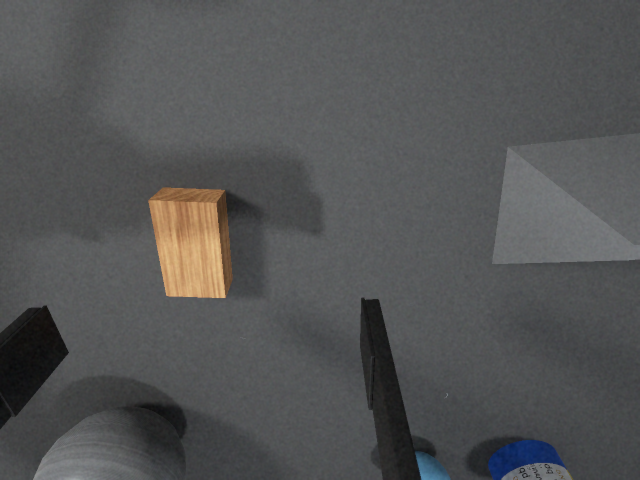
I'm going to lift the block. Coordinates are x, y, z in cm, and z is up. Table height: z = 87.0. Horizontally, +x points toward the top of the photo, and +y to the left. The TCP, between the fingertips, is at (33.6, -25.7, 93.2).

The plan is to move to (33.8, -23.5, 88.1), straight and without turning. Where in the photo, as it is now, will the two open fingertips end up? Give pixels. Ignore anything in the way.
(82, 247) and (298, 241)

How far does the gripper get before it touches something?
All the way
